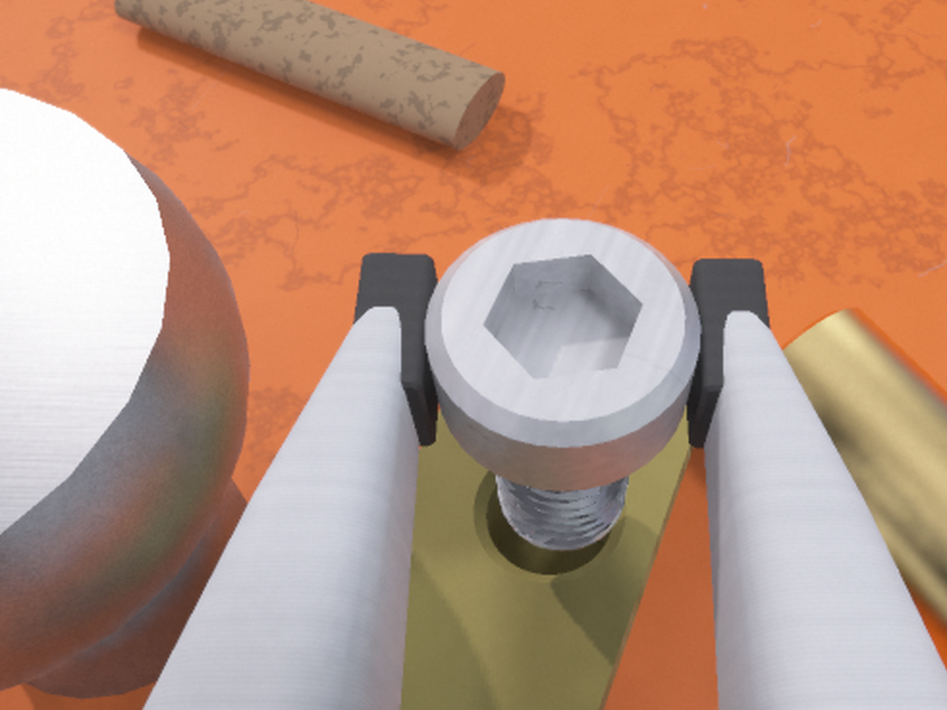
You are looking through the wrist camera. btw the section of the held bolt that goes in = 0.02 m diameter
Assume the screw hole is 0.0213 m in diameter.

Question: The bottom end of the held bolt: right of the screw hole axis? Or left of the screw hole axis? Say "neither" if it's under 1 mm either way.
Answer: Right
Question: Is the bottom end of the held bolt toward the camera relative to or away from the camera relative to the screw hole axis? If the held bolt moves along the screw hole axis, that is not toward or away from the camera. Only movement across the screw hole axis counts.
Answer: Toward
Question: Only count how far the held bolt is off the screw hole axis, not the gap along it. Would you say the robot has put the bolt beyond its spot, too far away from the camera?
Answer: No
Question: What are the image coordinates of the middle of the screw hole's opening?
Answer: (549, 509)
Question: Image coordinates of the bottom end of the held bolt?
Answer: (562, 494)
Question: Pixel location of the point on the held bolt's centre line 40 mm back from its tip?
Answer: (563, 357)
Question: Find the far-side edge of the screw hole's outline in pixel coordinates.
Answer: (549, 452)
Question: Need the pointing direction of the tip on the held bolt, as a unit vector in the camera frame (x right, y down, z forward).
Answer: [-0.04, 0.48, 0.88]
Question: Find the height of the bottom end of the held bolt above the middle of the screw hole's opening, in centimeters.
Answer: 0.85 cm
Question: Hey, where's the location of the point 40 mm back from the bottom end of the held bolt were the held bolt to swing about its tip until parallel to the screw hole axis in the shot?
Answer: (563, 357)
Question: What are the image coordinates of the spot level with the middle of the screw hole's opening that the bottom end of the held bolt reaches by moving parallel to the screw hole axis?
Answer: (562, 515)
